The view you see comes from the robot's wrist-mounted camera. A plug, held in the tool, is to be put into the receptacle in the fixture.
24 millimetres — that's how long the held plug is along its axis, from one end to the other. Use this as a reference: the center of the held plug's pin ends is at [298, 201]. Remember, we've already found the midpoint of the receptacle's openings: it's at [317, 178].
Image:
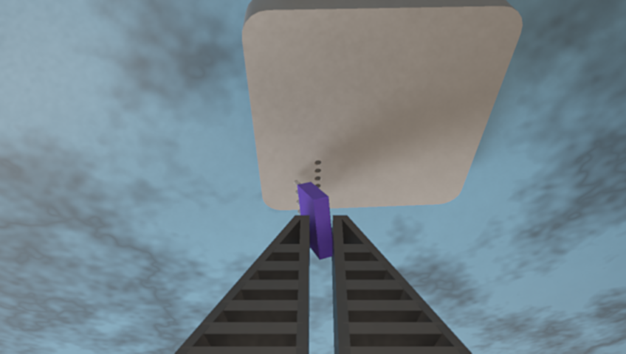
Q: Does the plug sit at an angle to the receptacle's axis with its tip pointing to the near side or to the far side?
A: Far side
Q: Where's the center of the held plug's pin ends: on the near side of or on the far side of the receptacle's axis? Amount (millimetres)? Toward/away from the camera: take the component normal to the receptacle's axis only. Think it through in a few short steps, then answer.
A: Tip at [298, 201], receptacle at [317, 178]
Gap along the axis ≈ 4.9 mm
Pushed straight in, it lands at [297, 191]
Its miss has a component of 11.3 px to the far side
Scale that way ≈ 2.11 px/mm
Offset = 11.3 / 2.11 = 5.4 mm
Final answer: Far side, 5.4 mm
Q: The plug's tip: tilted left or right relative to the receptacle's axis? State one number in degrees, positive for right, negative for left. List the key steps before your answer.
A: Tip at [298, 201]
20 mm back along its center line: [319, 224]
If it were straight, that would be at [300, 251]
The difference has a component of 21.3 px right
At about 3.44 px/mm, that's 21.3 / 3.44 = 6.2 mm
Its rear end leans asin(6.2 / 20) = 18° that way, so its tip points left
Final answer: -18
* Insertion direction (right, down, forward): [-0.05, -0.70, 0.71]
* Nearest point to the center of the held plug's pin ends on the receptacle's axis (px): [318, 189]
